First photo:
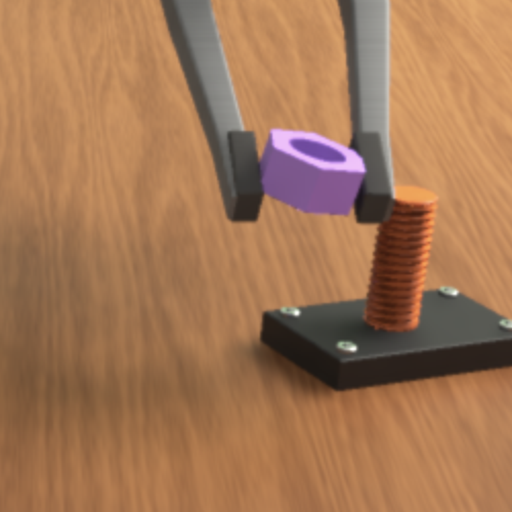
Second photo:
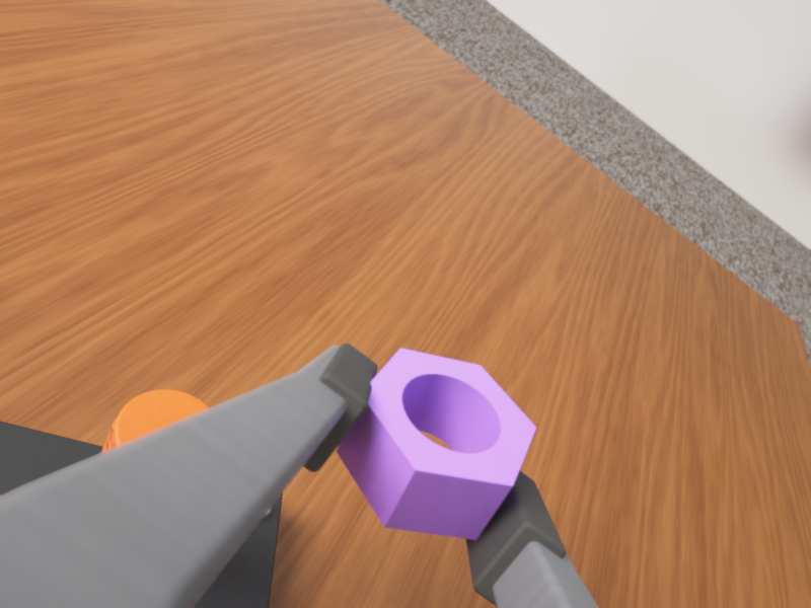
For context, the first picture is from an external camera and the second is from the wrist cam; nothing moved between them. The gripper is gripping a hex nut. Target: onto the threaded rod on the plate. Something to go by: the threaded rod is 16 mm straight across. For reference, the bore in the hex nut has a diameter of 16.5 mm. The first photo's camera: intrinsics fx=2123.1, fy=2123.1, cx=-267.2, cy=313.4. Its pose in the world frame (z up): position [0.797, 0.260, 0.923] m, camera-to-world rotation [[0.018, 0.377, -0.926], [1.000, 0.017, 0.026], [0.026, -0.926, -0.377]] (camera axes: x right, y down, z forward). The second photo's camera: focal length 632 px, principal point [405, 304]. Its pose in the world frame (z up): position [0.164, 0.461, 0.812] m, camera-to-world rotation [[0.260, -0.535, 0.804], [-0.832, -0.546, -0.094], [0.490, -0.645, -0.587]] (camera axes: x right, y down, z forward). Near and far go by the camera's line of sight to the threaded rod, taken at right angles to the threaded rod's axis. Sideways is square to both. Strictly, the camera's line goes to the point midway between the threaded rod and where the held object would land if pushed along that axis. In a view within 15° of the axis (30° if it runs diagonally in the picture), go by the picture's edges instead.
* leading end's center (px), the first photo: [301, 194]
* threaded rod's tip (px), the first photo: [409, 193]
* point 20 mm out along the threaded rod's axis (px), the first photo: [420, 127]
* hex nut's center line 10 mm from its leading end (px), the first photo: [313, 162]
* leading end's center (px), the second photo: [421, 467]
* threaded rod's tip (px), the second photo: [171, 431]
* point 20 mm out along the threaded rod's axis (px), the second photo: [214, 349]
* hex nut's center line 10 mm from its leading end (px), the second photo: [443, 426]
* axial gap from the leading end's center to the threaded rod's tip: 5 mm
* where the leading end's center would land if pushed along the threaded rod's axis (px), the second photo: [408, 480]
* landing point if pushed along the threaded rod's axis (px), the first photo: [299, 209]

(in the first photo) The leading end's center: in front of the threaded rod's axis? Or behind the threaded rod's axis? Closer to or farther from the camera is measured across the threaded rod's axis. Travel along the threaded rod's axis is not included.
in front

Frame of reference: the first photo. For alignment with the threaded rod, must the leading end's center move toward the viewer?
no

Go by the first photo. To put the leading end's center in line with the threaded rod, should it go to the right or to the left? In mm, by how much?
29 mm right

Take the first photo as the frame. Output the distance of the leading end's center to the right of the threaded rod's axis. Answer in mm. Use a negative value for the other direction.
-29

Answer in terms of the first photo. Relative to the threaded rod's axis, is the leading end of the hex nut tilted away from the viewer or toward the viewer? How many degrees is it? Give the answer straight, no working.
0.2° away

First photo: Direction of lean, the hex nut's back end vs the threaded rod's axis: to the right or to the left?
right

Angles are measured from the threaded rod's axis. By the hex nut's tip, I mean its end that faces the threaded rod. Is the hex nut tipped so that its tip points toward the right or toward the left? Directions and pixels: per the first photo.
Its tip points toward the left.

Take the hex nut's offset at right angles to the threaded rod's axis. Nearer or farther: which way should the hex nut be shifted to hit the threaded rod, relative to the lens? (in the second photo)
Nearer

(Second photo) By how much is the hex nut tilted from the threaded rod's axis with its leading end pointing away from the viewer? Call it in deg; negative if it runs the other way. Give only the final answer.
-2.5

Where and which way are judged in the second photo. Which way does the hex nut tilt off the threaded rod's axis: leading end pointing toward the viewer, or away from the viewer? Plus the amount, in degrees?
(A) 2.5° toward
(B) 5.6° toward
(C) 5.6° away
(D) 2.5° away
A
